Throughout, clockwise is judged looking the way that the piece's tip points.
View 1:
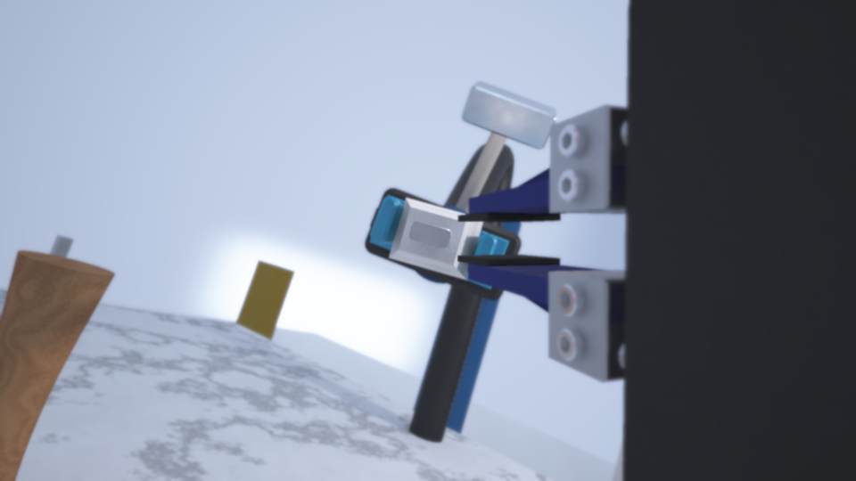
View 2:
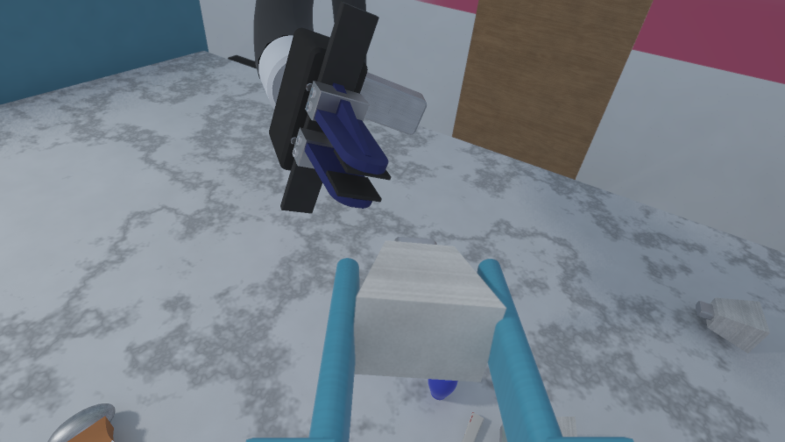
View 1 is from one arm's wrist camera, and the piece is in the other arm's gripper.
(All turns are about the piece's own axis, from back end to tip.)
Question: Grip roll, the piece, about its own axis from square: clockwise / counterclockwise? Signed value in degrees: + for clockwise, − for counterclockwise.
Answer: 5
